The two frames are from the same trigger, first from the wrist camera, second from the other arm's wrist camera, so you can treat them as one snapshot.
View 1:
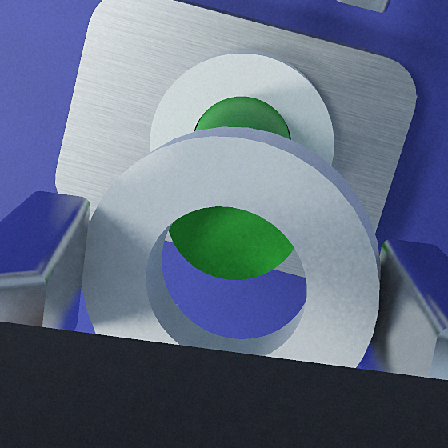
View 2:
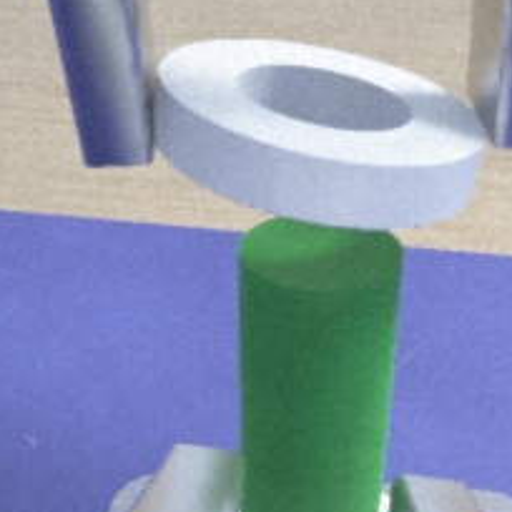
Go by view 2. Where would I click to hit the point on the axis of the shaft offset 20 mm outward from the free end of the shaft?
(327, 98)
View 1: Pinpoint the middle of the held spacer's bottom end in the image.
(235, 266)
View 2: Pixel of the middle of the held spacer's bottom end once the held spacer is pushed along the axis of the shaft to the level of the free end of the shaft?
(310, 232)
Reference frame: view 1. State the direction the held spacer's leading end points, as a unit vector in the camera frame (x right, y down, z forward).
[0.21, -0.20, 0.96]
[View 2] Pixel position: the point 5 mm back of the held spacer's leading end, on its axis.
(320, 118)
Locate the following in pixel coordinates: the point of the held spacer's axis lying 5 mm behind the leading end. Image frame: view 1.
(228, 278)
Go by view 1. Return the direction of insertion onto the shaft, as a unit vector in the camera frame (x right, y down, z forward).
[0.05, -0.21, 0.98]
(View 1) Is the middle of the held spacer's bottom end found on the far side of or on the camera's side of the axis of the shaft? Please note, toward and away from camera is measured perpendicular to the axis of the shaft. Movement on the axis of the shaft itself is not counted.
far side
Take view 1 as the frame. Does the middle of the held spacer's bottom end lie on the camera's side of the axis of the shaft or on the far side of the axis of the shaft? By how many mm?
far side, 5 mm
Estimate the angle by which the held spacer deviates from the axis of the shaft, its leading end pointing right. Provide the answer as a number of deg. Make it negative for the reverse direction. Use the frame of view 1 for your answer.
9.5
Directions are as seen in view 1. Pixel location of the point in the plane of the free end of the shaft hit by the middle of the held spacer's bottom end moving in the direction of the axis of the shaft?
(237, 243)
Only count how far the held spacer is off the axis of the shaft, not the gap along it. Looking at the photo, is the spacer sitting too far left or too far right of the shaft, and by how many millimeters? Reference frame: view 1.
Too far right, 1 mm
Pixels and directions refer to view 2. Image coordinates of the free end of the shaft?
(320, 248)
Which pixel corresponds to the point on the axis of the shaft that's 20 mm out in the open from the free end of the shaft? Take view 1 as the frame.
(230, 256)
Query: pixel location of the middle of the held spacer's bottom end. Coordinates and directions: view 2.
(312, 156)
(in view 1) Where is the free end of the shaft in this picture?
(234, 214)
